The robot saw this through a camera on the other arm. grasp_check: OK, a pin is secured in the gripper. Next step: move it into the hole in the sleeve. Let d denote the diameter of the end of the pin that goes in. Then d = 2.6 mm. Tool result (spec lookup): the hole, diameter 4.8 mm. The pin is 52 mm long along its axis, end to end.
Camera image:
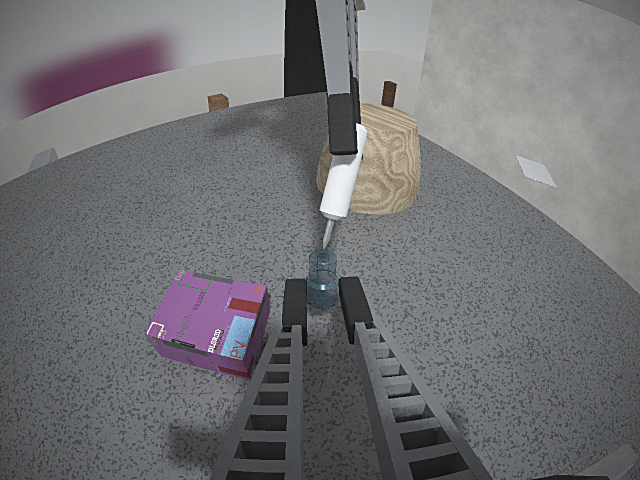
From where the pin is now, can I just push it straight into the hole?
Not yet. Tilt the pin's back end 13° left and 16° closer to the camera, pivoting on its tip. Shift the pin 1 mm closer to the camera. Then guide it straight in.
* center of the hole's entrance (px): (323, 255)
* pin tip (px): (323, 249)
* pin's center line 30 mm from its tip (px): (341, 178)
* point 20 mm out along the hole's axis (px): (324, 211)
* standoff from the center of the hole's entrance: 2 mm
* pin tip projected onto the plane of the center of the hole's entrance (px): (323, 254)
